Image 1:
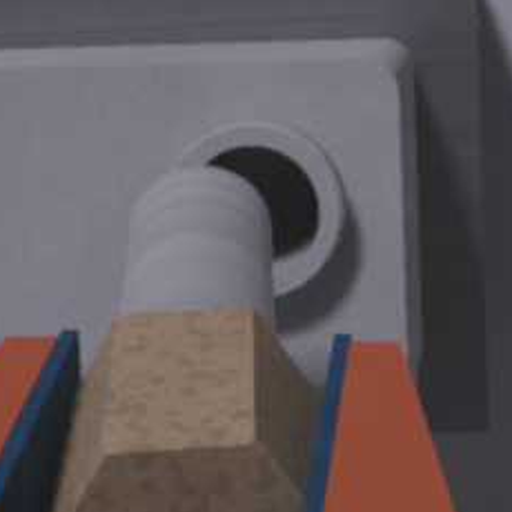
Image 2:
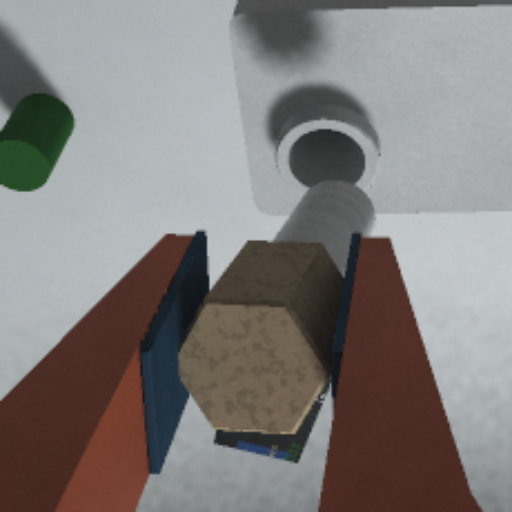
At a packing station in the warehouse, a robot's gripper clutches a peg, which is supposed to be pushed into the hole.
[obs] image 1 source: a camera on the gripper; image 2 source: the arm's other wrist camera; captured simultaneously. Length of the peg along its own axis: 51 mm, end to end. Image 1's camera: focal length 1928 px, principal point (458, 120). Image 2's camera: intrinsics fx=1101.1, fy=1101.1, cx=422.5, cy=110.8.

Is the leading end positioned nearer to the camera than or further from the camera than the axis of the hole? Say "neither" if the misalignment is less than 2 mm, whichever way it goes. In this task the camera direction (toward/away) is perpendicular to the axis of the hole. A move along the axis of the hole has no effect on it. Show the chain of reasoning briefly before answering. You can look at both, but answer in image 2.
Leading end at (338, 214), hole at (326, 161)
Gap along the axis ≈ 13.3 mm
Pushed straight in, it lands at (344, 165)
Its miss has a component of 1.6 px further from the camera
Scale that way ≈ 4.85 px/mm
Offset = 1.6 / 4.85 = 0.3 mm
Final answer: neither
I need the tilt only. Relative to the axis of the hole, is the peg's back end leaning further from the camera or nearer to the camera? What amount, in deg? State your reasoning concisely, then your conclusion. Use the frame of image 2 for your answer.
Leading end at (338, 214)
50 mm back along its center line: (250, 366)
If it were straight, that would be at (305, 470)
The difference has a component of 79.9 px nearer to the camera
At about 5.88 px/mm, that's 79.9 / 5.88 = 13.6 mm
Its back end leans asin(13.6 / 50) = 16° that way, so its leading end points further from the camera
Final answer: 16° nearer
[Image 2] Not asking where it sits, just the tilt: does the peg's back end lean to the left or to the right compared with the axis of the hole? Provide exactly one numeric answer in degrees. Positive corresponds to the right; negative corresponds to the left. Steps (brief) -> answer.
Leading end at (338, 214)
50 mm back along its center line: (250, 366)
If it were straight, that would be at (305, 470)
The difference has a component of 68.2 px to the left
At about 8.56 px/mm, that's 68.2 / 8.56 = 8.0 mm
Its back end leans asin(8.0 / 50) = 9° that way, so its leading end points to the right
Final answer: -9
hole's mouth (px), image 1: (252, 212)
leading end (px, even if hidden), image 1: (201, 223)
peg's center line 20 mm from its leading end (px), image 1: (196, 329)
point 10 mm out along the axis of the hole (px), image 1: (239, 227)
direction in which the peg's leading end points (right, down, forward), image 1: [-0.10, -0.37, 0.92]
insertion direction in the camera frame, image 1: [0.01, -0.09, 1.00]
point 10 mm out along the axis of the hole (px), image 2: (321, 197)
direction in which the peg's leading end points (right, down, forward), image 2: [0.13, -0.26, 0.96]
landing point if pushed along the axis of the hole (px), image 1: (221, 204)
